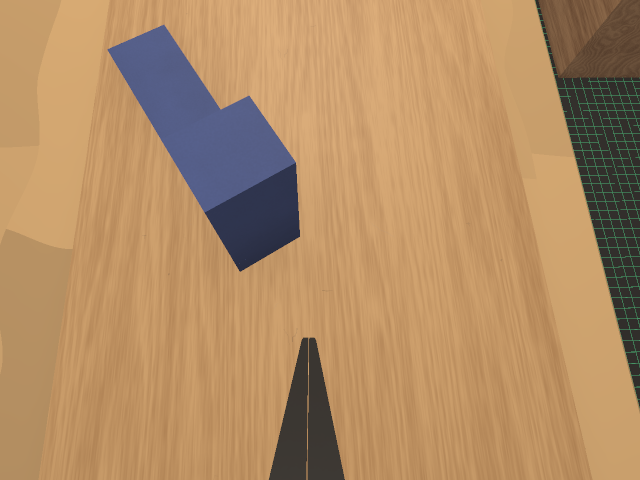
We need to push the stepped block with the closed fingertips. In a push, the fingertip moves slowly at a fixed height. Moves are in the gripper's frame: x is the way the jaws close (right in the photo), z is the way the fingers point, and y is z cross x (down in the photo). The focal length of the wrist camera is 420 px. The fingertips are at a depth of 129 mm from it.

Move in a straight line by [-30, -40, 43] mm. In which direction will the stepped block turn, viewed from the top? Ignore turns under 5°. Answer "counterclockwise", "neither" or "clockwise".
neither

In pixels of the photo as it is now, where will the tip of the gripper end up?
[225, 169]

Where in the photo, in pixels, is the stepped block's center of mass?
[219, 163]
